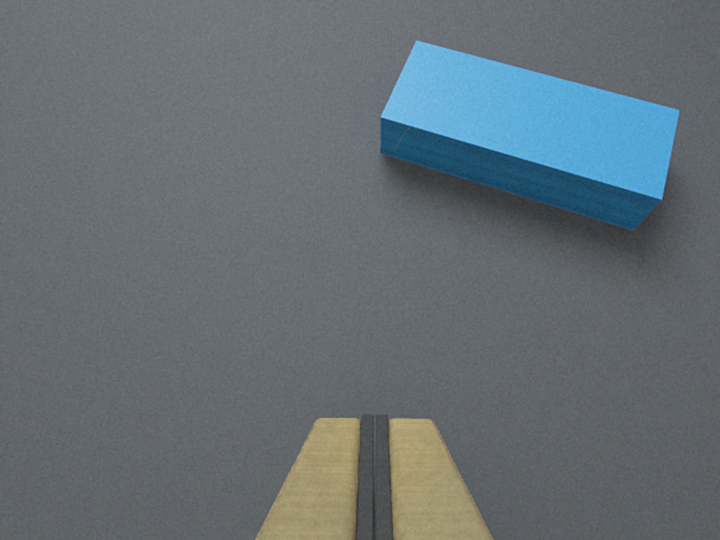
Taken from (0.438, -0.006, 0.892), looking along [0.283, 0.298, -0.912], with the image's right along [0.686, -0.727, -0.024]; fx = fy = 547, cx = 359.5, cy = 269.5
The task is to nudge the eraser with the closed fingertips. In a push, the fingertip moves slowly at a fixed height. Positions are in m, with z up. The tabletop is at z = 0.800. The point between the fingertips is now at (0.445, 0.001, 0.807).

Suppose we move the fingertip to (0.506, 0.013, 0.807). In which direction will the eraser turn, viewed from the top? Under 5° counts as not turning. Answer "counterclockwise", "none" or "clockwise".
counterclockwise

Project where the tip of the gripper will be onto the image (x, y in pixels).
(546, 149)
